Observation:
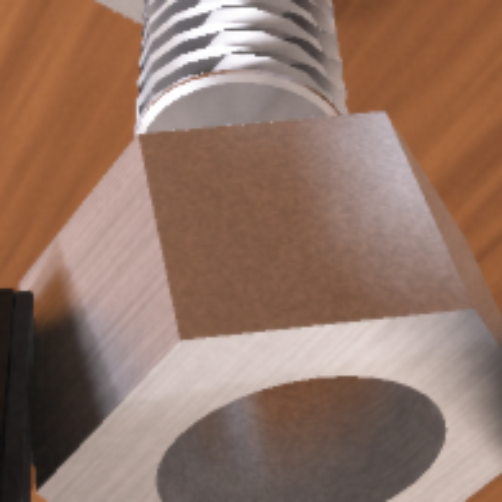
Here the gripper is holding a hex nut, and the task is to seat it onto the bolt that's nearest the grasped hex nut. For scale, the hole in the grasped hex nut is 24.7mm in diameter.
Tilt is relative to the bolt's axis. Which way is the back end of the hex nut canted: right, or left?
It's canted right.
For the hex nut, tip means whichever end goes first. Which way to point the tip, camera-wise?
Away from the camera.
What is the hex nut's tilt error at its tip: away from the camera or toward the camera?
The tip is off by 2° toward the camera.
